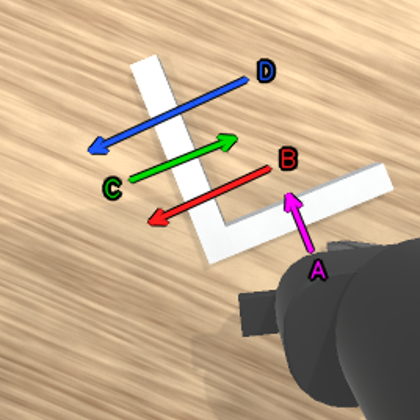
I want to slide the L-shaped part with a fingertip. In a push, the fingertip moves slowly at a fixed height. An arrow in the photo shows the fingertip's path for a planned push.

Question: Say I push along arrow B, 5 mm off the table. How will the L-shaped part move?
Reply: It slides along with almost no turn.
